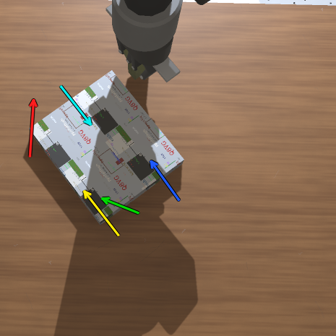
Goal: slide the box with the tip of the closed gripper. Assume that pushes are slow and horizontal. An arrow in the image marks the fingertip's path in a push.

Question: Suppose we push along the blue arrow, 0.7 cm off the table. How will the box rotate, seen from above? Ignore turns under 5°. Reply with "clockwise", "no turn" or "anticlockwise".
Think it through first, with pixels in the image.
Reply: The push goes from [178, 199] to [151, 161].
In the image, it goes mostly up.
The center of mass is at [106, 146].
The push's line passes right of the center of mass.
Pushing up, right of the center of mass, turns it counterclockwise.
Answer: anticlockwise
